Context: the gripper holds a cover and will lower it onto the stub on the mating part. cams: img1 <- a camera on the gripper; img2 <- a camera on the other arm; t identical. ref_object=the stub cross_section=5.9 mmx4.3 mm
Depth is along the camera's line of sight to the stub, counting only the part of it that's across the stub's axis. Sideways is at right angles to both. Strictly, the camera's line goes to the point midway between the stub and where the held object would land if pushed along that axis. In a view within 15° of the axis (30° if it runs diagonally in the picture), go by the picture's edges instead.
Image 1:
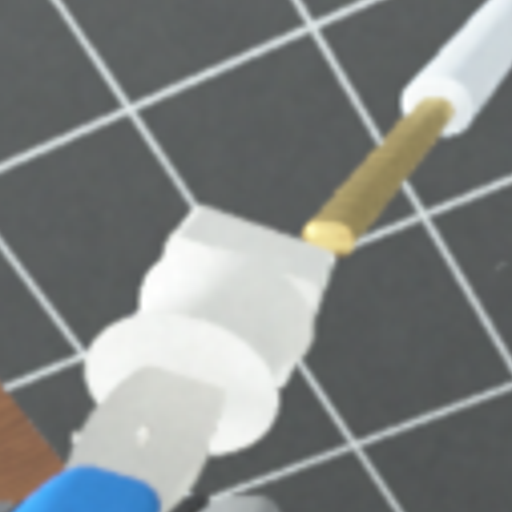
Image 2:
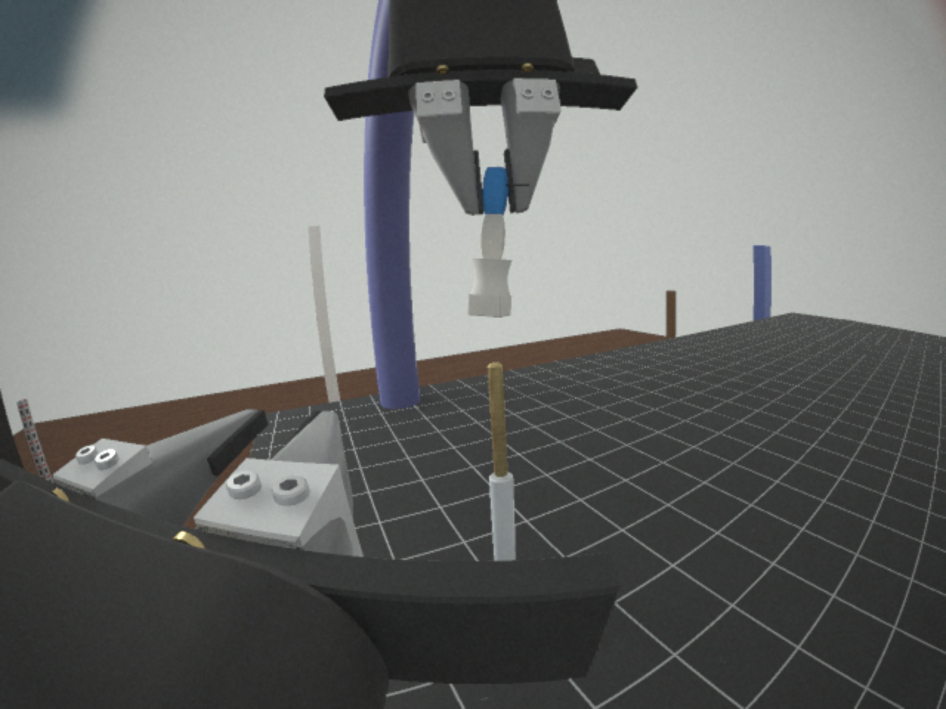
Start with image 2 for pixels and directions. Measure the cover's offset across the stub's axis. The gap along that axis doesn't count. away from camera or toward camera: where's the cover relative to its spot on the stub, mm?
away from camera, 4.2 mm

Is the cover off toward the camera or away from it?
away

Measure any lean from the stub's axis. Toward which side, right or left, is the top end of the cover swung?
right

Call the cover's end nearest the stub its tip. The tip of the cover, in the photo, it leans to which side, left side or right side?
left

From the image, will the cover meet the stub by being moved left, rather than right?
No

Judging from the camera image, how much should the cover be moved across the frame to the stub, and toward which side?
0.8 mm toward the right
